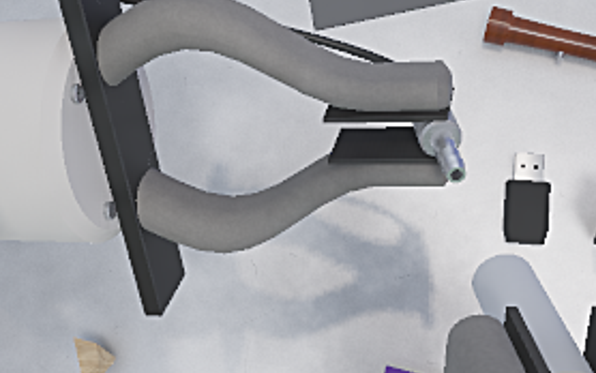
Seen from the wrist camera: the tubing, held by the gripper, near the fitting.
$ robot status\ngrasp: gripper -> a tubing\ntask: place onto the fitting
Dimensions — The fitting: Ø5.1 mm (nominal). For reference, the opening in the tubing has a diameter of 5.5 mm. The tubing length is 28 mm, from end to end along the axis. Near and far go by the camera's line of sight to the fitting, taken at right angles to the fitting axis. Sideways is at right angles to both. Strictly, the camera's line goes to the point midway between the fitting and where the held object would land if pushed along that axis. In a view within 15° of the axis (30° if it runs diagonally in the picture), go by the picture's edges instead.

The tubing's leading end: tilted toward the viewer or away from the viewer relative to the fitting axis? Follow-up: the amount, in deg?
4° away
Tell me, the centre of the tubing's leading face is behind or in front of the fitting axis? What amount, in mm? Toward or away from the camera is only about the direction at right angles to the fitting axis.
12.0 mm in front
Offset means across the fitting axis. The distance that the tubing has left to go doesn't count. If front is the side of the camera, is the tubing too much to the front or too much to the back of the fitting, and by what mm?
Too much to the front, 12.0 mm.
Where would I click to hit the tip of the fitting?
(456,175)
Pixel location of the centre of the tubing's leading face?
(502,279)
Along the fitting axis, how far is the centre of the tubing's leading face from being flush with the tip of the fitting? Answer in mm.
52.0 mm
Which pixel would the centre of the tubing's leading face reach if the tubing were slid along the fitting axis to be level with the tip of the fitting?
(437,128)
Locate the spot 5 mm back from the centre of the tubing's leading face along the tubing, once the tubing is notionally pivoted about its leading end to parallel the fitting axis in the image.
(510,299)
